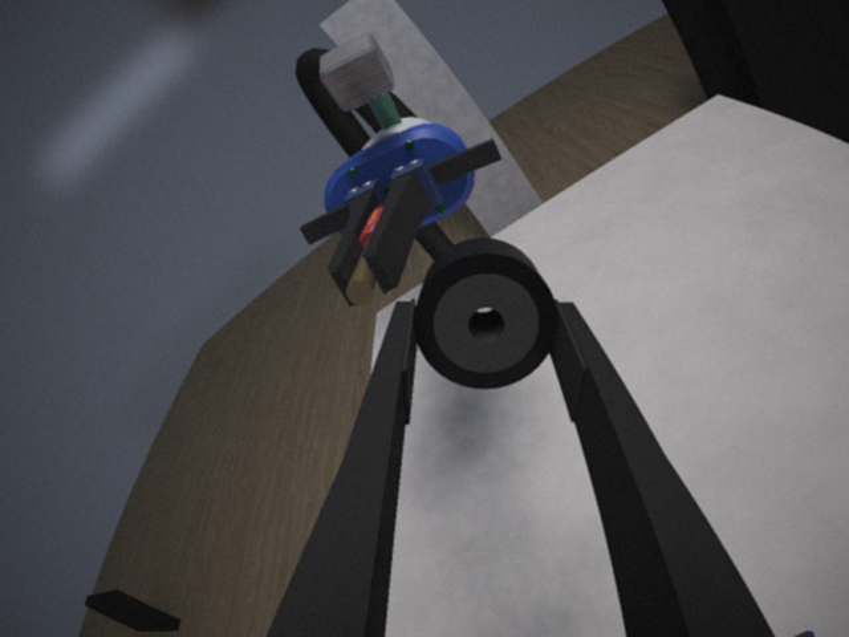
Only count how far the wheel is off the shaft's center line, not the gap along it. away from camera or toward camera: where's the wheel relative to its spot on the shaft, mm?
toward camera, 4.9 mm
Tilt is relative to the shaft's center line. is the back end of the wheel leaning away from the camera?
no
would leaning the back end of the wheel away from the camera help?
yes
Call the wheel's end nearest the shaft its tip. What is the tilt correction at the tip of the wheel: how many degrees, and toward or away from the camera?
10° toward the camera
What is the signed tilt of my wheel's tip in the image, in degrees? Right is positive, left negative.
3°
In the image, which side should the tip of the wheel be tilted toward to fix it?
Left
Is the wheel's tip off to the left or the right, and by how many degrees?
The right, 3°
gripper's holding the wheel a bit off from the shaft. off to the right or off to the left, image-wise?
to the right
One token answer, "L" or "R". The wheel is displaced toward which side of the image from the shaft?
R
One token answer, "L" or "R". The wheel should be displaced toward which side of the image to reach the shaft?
L
